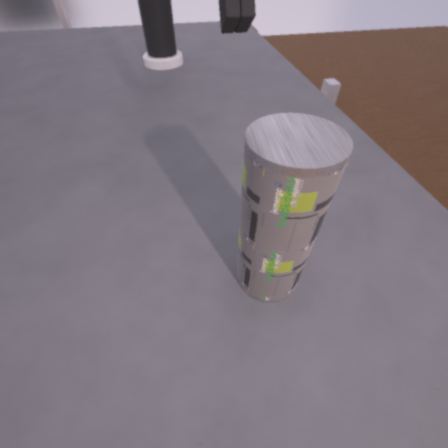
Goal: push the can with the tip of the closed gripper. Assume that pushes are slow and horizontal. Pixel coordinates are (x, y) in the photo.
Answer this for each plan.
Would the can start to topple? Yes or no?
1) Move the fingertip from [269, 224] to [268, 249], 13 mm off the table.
No
